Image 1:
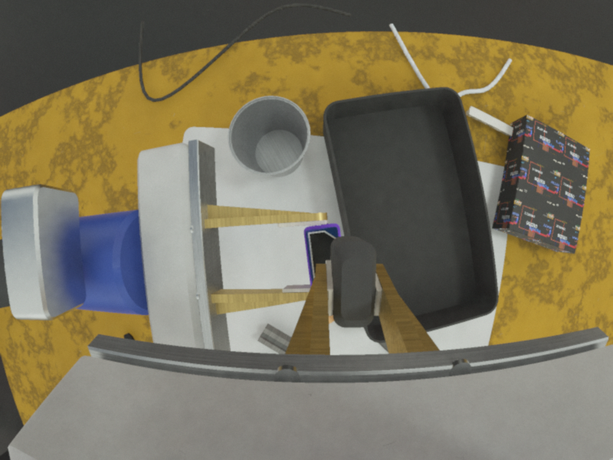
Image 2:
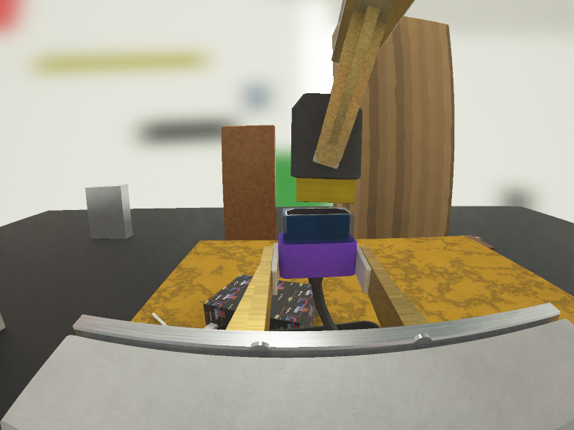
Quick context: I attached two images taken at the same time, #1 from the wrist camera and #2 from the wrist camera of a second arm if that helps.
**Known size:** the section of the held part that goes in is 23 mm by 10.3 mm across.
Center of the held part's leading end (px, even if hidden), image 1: (345, 267)
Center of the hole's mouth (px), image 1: (325, 259)
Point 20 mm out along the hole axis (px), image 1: (325, 265)
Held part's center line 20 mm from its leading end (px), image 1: (349, 276)
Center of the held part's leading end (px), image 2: (324, 200)
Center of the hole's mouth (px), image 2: (317, 211)
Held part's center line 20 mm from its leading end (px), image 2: (326, 151)
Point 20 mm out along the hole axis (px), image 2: (317, 158)
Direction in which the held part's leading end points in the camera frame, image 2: [-0.02, 0.98, 0.21]
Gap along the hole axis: 2.7 mm
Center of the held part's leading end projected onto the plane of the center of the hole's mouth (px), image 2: (324, 206)
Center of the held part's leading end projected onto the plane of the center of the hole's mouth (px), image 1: (344, 266)
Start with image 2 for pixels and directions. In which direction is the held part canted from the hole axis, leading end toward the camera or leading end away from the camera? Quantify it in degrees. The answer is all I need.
1° toward
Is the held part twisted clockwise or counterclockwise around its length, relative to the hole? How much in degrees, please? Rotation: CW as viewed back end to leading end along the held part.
7° clockwise
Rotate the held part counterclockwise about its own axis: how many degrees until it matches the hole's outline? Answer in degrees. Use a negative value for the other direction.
7
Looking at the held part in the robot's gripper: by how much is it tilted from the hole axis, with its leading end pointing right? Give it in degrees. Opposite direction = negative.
-1
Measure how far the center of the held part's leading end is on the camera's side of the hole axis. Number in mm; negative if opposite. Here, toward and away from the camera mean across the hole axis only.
-8.7
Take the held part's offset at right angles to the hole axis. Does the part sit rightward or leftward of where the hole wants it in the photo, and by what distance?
Rightward, 3.0 mm
